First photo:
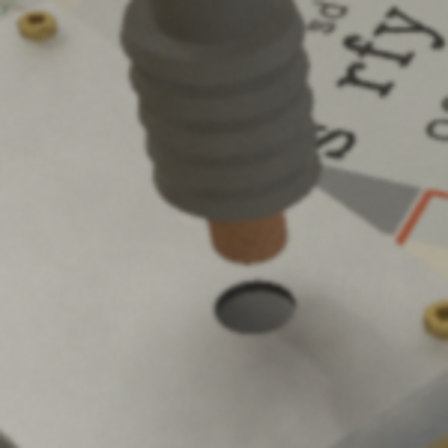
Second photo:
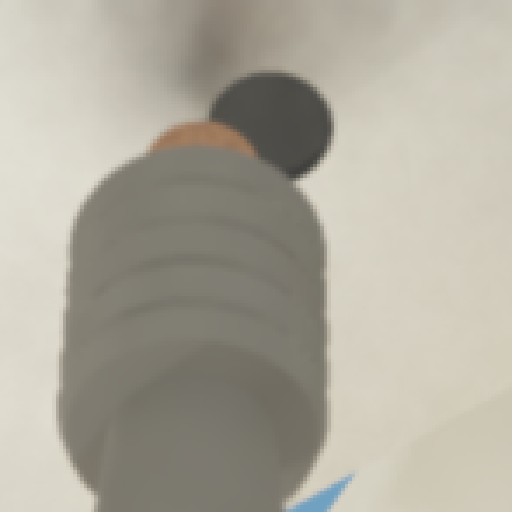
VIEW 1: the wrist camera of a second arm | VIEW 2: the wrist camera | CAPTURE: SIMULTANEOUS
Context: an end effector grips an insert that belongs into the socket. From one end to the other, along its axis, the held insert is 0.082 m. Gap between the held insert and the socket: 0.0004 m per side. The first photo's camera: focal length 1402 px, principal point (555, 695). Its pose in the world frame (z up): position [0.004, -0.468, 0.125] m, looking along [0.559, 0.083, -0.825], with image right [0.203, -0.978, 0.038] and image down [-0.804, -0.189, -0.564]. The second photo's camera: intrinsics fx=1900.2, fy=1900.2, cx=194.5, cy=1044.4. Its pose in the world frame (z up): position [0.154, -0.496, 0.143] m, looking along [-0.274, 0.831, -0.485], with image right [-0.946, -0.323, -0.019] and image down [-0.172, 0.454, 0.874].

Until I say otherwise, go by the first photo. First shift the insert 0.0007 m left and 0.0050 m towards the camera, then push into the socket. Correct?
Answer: Yes. It's already straight, so go ahead.
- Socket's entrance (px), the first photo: (255, 306)
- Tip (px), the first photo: (250, 241)
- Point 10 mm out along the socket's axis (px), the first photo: (242, 233)
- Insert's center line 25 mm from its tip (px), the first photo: (213, 29)
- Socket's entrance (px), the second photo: (270, 130)
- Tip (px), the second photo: (200, 172)
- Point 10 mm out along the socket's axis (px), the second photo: (270, 221)
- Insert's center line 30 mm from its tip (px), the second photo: (190, 478)
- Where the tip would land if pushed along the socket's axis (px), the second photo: (201, 127)
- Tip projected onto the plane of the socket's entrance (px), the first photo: (256, 278)
